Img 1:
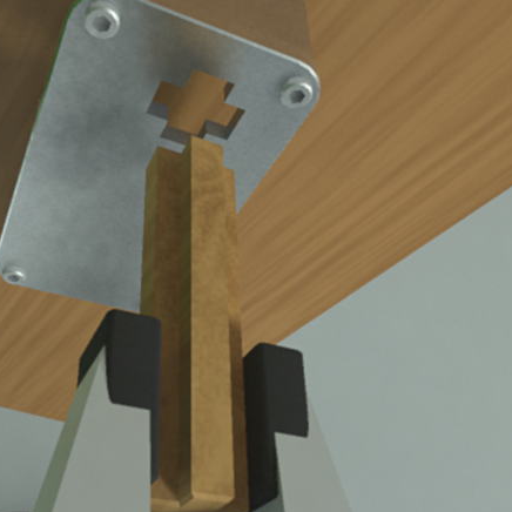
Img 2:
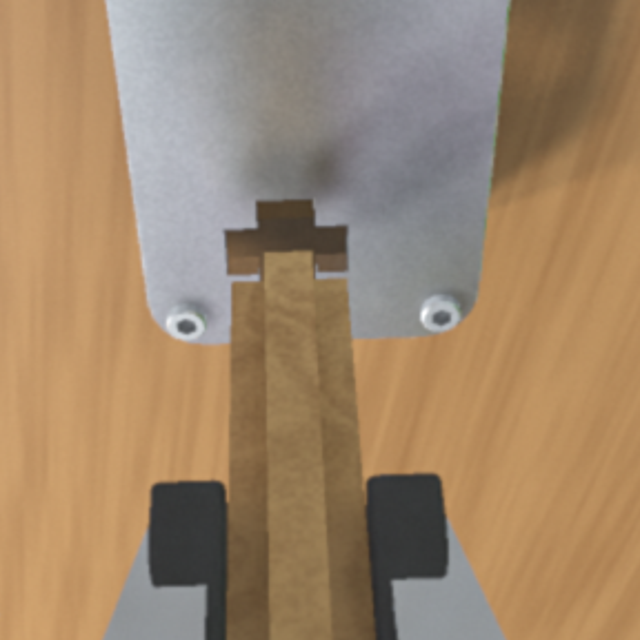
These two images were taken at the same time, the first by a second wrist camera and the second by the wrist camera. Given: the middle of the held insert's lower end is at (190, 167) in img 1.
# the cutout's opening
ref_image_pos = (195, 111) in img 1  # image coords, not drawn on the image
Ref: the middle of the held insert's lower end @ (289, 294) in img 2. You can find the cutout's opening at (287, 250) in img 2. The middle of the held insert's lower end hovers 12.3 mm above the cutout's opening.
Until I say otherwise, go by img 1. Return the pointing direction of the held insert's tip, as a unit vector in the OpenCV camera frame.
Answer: [0.00, -0.87, 0.50]
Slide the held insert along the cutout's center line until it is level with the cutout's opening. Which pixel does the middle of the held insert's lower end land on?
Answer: (190, 120)
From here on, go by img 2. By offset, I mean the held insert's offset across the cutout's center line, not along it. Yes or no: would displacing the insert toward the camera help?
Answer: No
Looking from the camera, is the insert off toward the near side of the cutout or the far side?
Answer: Near side
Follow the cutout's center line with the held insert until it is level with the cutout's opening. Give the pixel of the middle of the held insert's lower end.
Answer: (287, 237)
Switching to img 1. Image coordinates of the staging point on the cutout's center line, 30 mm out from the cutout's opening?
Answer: (196, 234)
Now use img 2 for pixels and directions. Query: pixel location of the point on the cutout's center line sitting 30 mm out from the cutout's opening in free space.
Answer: (291, 400)
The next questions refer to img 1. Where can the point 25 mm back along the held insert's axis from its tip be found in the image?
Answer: (190, 277)
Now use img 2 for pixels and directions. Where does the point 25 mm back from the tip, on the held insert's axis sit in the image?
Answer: (294, 429)
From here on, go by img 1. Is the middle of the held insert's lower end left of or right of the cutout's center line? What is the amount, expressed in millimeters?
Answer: 1.1 mm left
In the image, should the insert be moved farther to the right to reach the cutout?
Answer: Yes
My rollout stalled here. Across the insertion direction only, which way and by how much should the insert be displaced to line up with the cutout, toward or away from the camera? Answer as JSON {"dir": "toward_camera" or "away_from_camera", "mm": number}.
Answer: {"dir": "toward_camera", "mm": 2.1}
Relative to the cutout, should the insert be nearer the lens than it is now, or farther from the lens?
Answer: Nearer
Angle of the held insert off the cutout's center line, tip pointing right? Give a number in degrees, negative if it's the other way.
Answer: 0
